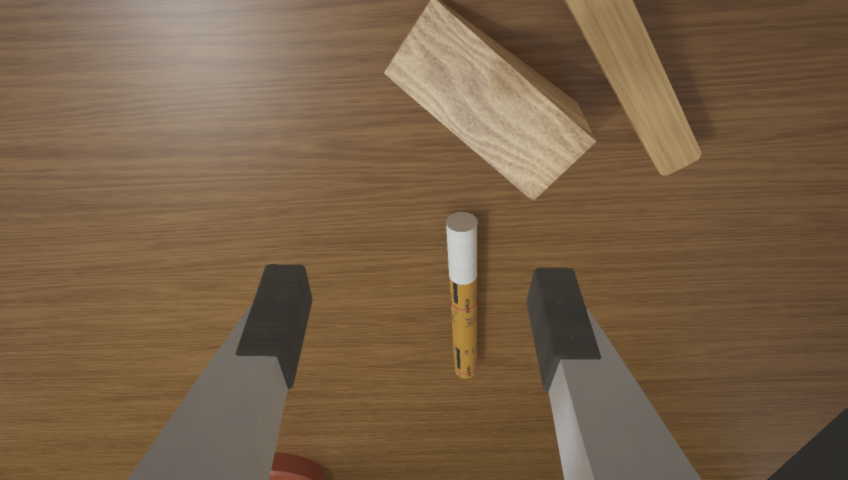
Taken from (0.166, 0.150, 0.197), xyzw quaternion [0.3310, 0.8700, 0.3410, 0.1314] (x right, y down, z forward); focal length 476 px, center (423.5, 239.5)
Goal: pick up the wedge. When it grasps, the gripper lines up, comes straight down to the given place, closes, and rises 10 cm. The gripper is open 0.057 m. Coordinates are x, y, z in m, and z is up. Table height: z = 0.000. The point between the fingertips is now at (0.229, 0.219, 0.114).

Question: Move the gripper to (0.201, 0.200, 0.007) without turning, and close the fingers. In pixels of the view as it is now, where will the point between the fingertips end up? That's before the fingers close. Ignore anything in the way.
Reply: (443, 14)

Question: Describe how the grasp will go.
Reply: It slips out of the fingers as they lift.

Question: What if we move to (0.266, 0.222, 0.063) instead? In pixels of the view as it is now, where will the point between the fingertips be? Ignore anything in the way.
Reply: (352, 232)

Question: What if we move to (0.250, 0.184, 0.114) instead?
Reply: (261, 252)
